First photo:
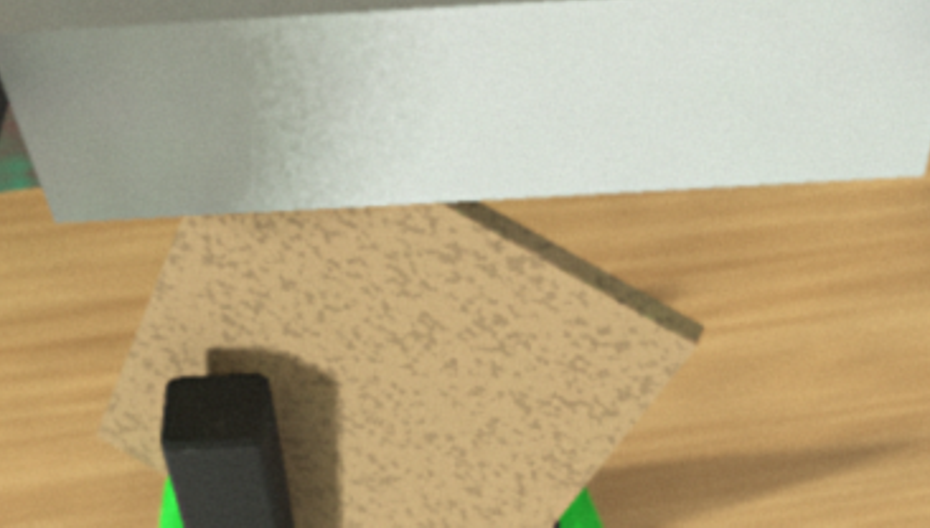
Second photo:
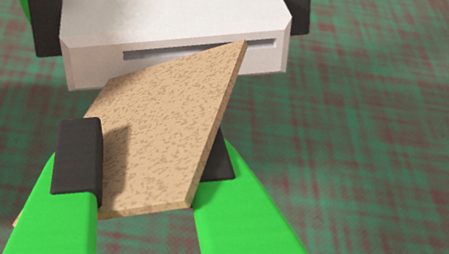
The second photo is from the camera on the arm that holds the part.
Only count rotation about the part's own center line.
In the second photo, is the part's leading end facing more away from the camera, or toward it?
away

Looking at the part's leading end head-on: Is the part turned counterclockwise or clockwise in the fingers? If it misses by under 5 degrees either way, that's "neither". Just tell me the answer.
clockwise
